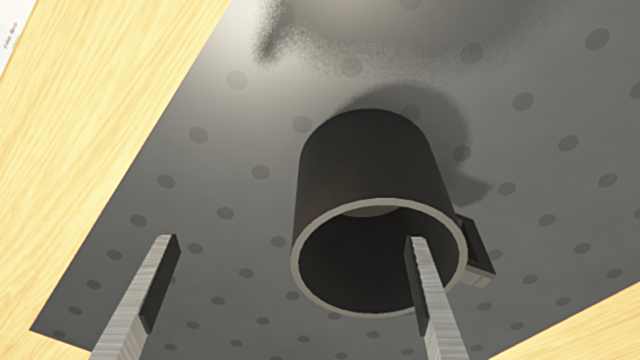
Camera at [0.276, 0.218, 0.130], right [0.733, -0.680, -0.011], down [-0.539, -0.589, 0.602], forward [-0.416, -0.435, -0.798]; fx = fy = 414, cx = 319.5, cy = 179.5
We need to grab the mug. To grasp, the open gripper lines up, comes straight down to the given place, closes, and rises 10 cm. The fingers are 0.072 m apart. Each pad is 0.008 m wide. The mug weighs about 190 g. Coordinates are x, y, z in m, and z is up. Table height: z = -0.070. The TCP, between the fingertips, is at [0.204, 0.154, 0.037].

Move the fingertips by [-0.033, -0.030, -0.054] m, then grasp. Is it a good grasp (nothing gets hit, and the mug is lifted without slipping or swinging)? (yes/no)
yes
